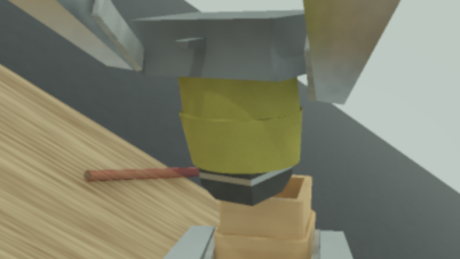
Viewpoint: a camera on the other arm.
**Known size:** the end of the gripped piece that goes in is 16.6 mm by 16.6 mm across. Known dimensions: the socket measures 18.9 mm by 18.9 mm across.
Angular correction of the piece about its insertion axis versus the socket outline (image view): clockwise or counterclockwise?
counterclockwise
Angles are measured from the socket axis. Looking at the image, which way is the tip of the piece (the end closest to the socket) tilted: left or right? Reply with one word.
right
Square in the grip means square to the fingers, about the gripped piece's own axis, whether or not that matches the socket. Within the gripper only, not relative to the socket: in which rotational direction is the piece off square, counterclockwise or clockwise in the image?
Clockwise
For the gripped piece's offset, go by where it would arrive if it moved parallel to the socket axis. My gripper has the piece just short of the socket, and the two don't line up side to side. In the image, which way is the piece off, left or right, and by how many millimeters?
Left, 4.9 mm
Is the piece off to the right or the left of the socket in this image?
The left
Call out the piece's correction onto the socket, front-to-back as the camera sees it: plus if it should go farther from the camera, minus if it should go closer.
+14.3 mm
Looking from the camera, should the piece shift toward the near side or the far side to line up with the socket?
Far side
